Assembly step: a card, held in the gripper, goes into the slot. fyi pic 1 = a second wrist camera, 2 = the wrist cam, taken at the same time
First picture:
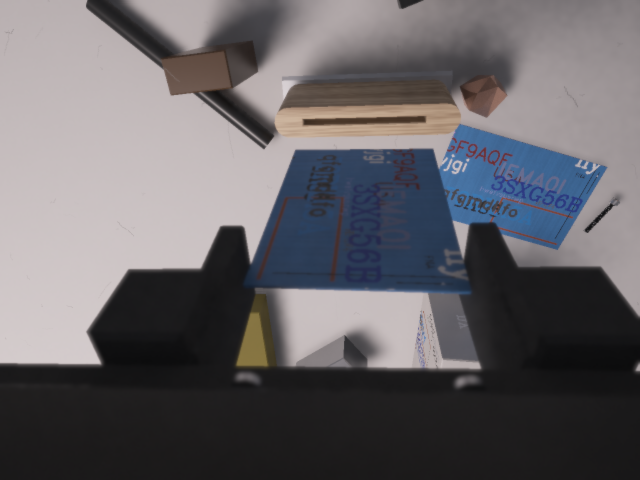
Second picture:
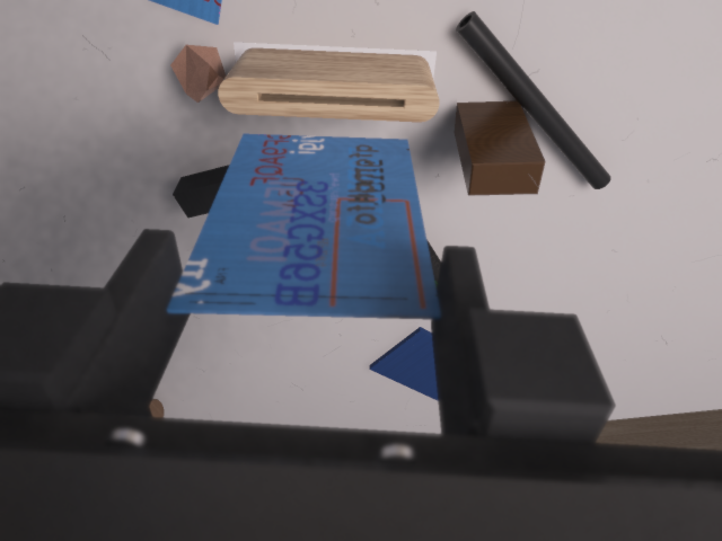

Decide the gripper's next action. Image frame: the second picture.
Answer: It's lined up and straight, so guide it straight in.
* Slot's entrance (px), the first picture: (364, 120)
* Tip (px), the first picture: (363, 150)
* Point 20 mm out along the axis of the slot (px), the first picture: (364, 136)
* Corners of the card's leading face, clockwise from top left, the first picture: (298, 149), (429, 148), (429, 150), (298, 151)
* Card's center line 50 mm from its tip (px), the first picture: (358, 213)
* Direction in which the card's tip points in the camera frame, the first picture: [0.11, -0.56, 0.82]
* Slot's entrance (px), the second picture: (331, 100)
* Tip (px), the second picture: (325, 137)
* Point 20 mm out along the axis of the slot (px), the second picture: (327, 120)
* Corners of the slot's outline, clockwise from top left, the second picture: (257, 93), (404, 100), (404, 107), (258, 101)
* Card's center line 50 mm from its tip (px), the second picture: (316, 218)
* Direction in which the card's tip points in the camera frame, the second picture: [0.00, -0.62, 0.78]
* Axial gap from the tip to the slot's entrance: 34.5 mm
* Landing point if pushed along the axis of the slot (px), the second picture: (332, 100)
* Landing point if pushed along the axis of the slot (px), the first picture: (363, 120)
